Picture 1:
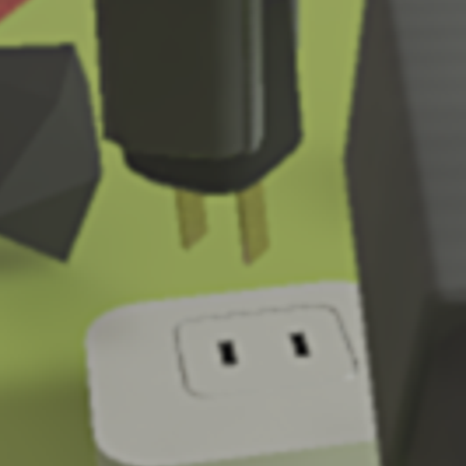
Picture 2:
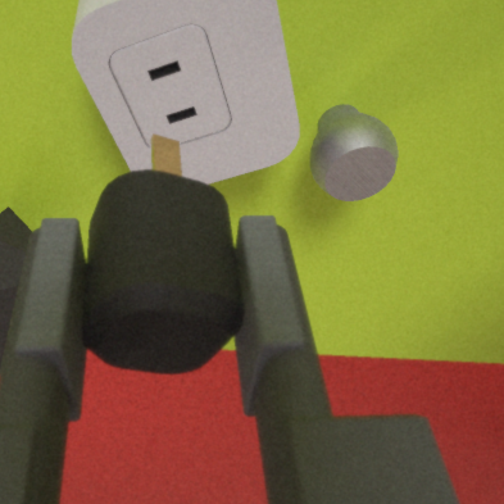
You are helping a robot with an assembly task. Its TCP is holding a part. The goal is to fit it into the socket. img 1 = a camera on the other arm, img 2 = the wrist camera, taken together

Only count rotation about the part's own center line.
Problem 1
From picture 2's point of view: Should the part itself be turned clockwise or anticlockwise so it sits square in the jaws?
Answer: anticlockwise

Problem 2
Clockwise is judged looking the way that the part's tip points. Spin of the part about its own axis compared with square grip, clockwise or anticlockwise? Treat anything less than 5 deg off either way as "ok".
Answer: clockwise
